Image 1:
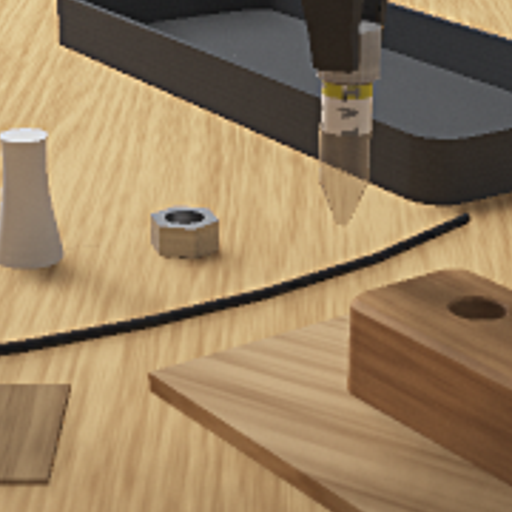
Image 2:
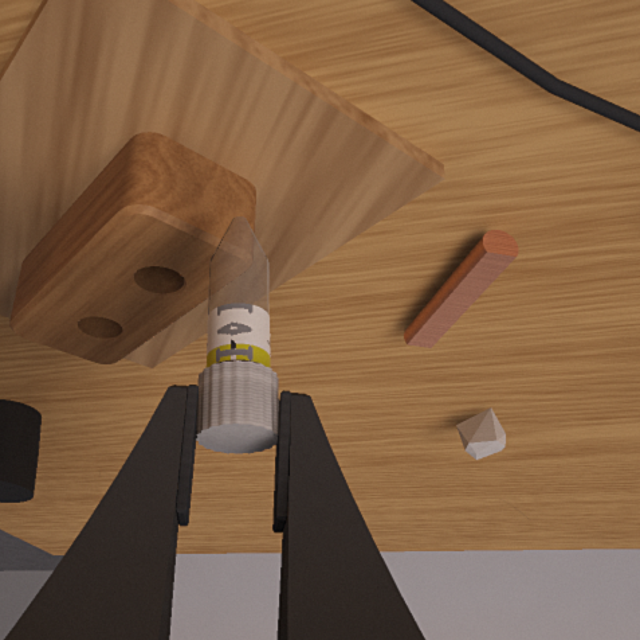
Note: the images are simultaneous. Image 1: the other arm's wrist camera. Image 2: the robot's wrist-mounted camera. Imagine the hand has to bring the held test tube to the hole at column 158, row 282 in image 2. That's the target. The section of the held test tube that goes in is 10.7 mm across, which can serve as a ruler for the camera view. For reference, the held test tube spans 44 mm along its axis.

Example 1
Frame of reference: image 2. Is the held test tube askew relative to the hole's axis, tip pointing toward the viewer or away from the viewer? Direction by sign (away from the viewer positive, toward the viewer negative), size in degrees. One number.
0
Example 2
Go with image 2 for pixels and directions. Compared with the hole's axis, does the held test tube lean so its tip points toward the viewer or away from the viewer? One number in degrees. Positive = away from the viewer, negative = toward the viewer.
0
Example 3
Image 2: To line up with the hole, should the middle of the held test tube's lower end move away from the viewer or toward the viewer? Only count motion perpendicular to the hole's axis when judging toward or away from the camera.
Away
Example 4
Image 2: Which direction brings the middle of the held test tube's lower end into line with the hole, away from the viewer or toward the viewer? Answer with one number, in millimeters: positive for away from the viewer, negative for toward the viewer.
35.8
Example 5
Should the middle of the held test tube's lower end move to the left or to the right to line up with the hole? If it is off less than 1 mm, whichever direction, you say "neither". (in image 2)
Left
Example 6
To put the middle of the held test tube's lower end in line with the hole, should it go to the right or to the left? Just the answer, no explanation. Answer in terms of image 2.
Left
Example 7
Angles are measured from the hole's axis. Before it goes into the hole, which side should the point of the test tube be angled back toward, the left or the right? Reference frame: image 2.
It should be angled back toward the right.
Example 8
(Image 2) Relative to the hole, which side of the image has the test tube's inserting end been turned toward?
Left
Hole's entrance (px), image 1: x=478, y=308
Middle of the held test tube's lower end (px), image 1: x=341, y=223
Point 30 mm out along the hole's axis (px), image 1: x=487, y=168
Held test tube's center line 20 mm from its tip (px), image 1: x=345, y=134
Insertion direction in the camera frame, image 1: [-0.03, 0.94, 0.34]
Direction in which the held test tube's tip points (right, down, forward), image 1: [-0.04, 0.95, 0.30]
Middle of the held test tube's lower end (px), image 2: x=239, y=220
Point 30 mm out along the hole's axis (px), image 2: x=145, y=399
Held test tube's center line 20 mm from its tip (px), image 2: x=238, y=312
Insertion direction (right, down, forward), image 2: [0.06, -0.89, 0.45]
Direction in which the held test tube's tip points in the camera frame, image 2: [0.02, -0.89, 0.45]
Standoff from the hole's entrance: 7.6 mm
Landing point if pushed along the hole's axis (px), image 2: x=241, y=188
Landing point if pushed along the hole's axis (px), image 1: x=340, y=256
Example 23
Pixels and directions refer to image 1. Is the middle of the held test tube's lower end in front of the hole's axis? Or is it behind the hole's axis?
Behind
